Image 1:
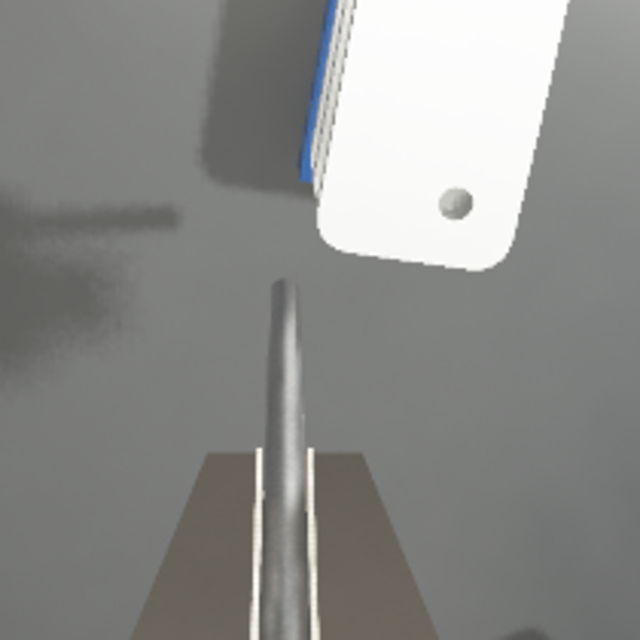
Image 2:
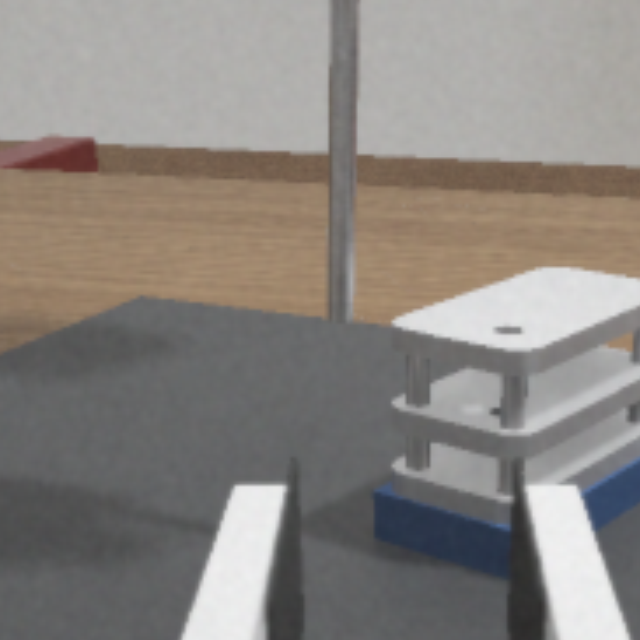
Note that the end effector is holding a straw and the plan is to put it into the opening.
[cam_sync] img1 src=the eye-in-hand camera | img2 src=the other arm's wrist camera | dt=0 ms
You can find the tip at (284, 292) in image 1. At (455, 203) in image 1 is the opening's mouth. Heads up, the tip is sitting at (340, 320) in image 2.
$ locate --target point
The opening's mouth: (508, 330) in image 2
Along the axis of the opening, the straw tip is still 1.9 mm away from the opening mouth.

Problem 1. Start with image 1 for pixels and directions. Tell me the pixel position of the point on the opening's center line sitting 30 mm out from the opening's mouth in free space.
(484, 277)
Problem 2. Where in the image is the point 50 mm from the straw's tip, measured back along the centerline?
(284, 419)
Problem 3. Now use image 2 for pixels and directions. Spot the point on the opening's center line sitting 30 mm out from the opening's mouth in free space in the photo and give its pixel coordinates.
(514, 169)
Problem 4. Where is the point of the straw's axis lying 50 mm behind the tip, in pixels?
(344, 38)
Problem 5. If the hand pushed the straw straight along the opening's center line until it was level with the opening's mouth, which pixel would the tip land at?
(340, 329)
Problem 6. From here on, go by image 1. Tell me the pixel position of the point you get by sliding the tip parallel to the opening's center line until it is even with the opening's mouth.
(284, 288)
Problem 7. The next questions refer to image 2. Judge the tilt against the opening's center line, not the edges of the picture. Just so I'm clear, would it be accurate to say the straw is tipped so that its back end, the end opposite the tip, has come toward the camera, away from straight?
No
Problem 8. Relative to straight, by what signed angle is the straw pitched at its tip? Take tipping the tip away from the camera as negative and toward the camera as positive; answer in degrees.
+5°
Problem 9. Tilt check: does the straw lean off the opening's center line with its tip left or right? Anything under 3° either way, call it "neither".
neither
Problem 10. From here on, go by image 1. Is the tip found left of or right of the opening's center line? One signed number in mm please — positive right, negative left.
-31
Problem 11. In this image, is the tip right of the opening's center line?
No
